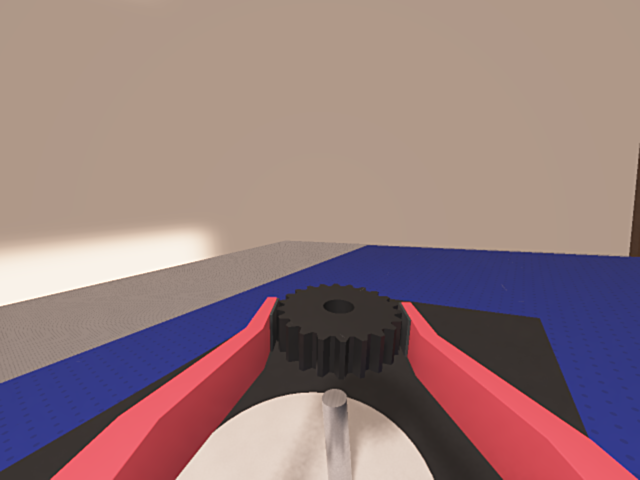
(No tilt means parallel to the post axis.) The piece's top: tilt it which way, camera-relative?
Away from the camera.
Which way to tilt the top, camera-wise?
Away from the camera.
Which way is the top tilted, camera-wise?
Toward the camera.
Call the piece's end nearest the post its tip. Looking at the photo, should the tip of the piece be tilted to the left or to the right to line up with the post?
To the right.
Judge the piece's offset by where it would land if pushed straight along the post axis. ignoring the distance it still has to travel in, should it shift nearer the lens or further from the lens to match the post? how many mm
further from the lens, 3.0 mm
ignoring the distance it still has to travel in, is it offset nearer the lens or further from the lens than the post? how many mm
nearer the lens, 3.0 mm
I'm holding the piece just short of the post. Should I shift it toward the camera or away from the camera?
I should shift it away from the camera.
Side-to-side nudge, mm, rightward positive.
-3.6 mm
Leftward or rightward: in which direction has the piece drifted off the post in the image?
Rightward
